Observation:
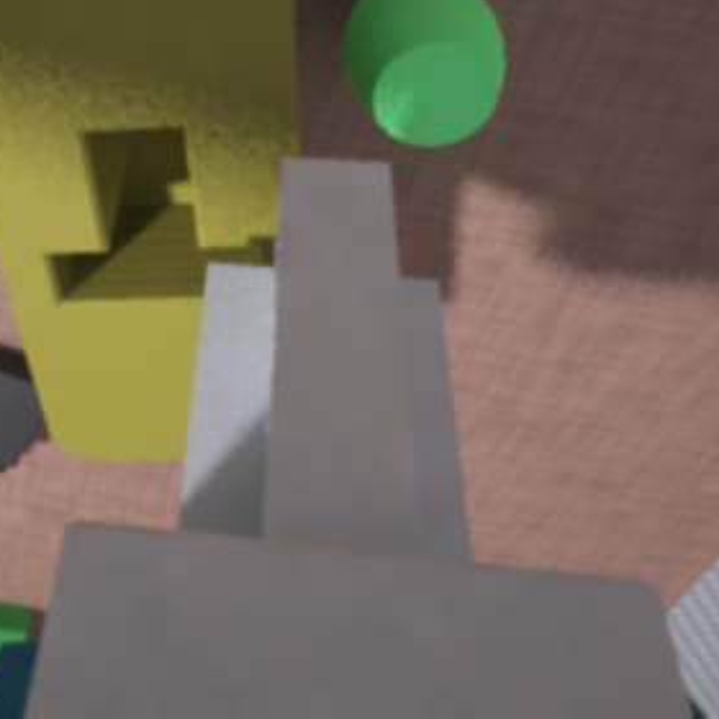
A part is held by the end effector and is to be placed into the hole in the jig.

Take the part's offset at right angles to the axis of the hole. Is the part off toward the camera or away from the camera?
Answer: toward the camera
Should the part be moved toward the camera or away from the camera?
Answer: away from the camera
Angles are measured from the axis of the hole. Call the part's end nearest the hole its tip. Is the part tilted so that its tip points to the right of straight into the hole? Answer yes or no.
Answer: yes
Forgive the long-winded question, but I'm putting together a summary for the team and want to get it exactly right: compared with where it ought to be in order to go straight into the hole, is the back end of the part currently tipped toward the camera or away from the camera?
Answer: Away
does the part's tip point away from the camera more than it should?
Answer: no
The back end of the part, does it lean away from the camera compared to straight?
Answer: Yes
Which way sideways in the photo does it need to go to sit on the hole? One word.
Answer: left
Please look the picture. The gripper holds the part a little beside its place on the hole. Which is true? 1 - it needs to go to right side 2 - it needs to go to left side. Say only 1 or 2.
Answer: 2
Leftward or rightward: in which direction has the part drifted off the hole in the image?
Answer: Rightward
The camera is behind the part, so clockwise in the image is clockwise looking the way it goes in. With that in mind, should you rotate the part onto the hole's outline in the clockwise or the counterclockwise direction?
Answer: Rotate it in the counterclockwise direction.
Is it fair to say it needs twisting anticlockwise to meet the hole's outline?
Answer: Yes
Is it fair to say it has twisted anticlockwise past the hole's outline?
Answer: No
